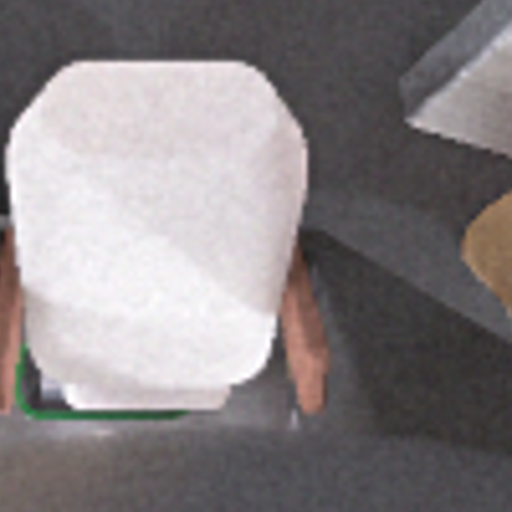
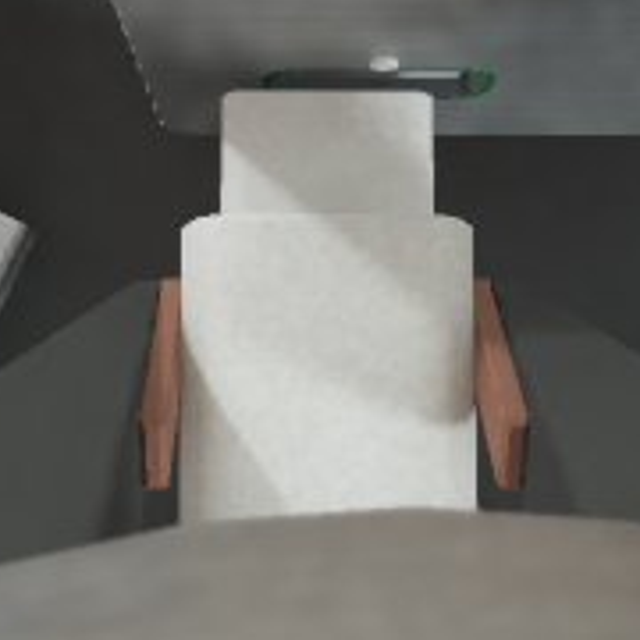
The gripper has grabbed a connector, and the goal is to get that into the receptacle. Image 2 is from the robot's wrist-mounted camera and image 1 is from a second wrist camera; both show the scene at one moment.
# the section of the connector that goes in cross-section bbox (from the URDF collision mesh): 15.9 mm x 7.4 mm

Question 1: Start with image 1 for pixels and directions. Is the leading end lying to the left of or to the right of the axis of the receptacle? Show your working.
Leading end at (146, 375), receptacle at (105, 376)
Gap along the axis ≈ 1.5 mm
Pushed straight in, it lands at (146, 382)
Its miss has a component of 40.9 px to the right
Scale that way ≈ 10.21 px/mm
Offset = 40.9 / 10.21 = 4.0 mm
Answer: Right

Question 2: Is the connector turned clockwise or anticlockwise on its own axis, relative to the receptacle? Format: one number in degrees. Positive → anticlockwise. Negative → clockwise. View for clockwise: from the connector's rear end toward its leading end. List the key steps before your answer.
Across its leading end, its midline runs from (64, 375) to (228, 375)
Matched to the receptacle, that would run from (64, 375) to (228, 375)
So it's rolled about 0°
Answer: 0

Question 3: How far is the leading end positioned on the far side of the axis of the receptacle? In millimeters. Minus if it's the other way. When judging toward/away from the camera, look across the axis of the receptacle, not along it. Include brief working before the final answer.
Image 1: leading end at (146, 375), receptacle at (105, 376)
Image 2: leading end at (326, 100), receptacle at (377, 84)
Let g be the gap along the axis, d the offset away from image 1's camera, and s the offset to the right in image 1
s ≈ 4.0 mm
In image 1 it looks 0.0 mm out along the axis: 0.43 g + 0.9 d - 0.03 s = 0.0
In image 2 it looks 1.2 mm out along the axis: 0.97 g + 0.24 d - 0.02 s = 1.2
Solving: g = 1.5 mm, d = -0.6 mm
Answer: -0.6

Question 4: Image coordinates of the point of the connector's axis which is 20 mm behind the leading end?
(151, 273)

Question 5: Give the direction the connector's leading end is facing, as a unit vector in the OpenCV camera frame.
[0.00, 0.55, 0.84]

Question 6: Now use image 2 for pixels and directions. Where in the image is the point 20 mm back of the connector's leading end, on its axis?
(327, 361)

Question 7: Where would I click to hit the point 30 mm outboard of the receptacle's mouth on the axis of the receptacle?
(381, 476)

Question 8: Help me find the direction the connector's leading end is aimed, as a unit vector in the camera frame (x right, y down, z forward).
[0.00, -0.99, 0.13]

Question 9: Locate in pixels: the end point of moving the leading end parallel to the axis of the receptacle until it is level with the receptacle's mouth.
(326, 81)
